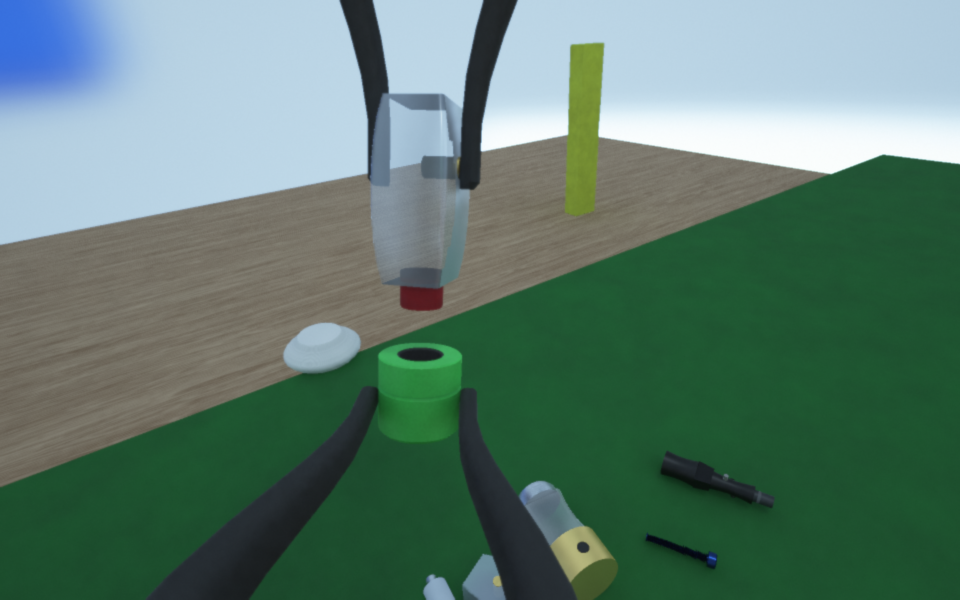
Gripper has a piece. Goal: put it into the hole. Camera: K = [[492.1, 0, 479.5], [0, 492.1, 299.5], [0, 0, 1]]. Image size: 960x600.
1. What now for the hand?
It's lined up and straight, so slide it straight in.
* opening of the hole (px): x=420, y=354
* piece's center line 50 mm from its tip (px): x=424, y=132
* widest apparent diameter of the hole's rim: 43 px
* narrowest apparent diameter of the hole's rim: 13 px
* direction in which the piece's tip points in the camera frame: [-0.04, 0.98, 0.19]
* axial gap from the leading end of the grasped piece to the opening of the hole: 15 mm
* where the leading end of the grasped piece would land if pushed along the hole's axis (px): x=420, y=354
